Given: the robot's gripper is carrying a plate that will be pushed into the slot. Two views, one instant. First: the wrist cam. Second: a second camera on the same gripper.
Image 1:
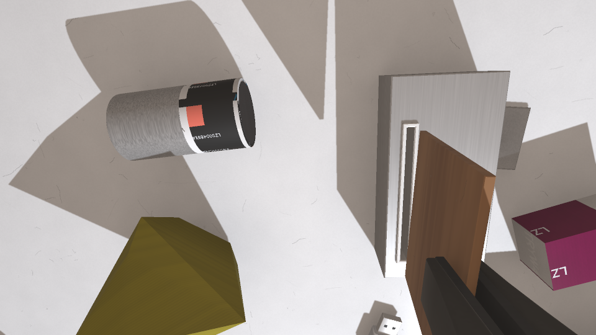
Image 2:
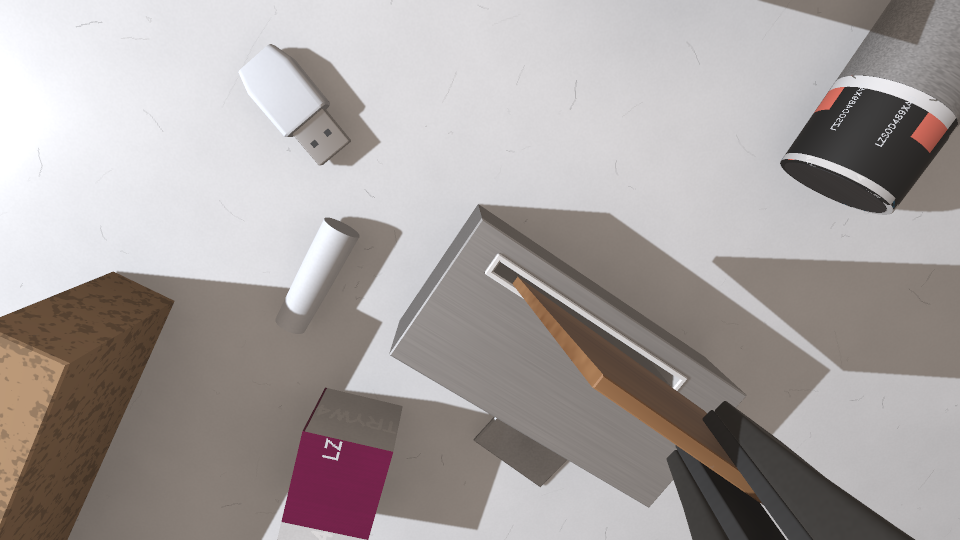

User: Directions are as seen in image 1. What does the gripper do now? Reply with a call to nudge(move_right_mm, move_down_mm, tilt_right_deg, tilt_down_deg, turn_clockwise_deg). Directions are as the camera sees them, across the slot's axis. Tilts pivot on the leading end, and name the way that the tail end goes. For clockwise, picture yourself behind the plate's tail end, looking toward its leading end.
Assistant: nudge(1.1, 1.7, 5, 1, -3)
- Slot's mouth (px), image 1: [407, 198]
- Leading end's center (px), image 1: [414, 207]
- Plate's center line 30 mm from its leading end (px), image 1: [432, 242]
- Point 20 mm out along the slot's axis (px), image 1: [420, 216]
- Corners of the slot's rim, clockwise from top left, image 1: [407, 127], [415, 127], [407, 260], [400, 260]
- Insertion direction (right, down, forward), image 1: [0.05, -0.29, 0.96]
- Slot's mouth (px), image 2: [590, 328]
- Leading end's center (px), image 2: [612, 349]
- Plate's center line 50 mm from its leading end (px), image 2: [717, 451]
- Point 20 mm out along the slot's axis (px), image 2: [609, 356]
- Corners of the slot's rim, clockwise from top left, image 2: [500, 262], [680, 380], [673, 388], [493, 272]
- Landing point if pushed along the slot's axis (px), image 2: [597, 328]
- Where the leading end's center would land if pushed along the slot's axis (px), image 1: [405, 194]
